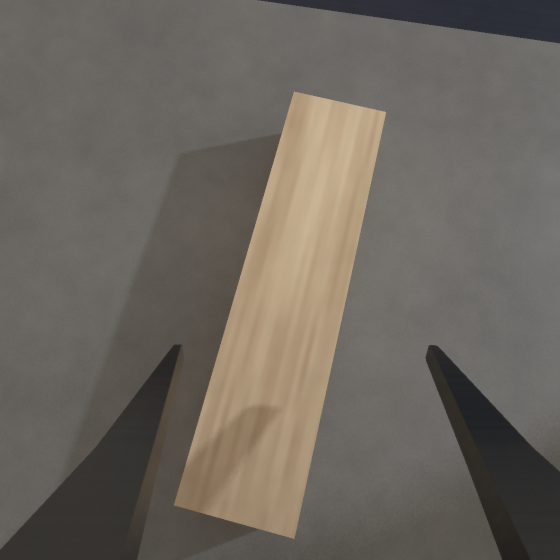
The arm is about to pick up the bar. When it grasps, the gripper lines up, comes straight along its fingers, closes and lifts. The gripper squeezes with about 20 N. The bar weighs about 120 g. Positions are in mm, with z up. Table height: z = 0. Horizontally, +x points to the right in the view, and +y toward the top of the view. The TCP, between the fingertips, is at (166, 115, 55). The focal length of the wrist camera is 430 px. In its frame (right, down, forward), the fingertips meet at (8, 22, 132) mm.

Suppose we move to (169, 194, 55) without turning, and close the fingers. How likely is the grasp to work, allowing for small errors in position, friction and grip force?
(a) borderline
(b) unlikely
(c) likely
b

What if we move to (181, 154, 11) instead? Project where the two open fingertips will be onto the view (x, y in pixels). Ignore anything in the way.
(243, 270) and (417, 271)

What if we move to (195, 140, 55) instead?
(276, 272) and (507, 273)

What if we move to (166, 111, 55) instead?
(182, 363) and (428, 364)

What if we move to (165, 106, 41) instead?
(185, 382) and (411, 382)

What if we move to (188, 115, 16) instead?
(257, 362) and (447, 362)

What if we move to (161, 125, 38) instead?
(181, 328) and (395, 329)
